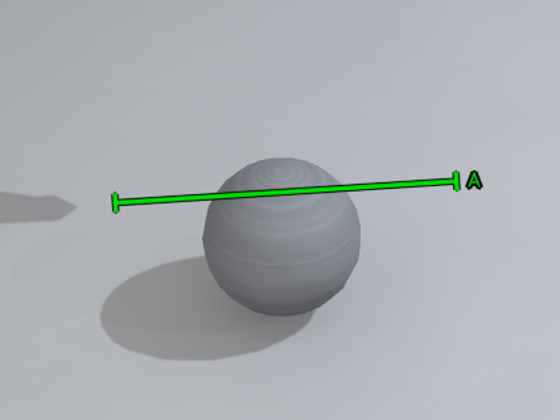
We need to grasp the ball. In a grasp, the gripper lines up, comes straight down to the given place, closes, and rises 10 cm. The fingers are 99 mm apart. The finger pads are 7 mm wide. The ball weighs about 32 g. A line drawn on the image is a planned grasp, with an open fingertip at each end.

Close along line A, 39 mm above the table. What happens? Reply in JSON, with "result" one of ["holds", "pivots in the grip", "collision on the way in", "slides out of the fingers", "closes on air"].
{"result": "slides out of the fingers"}
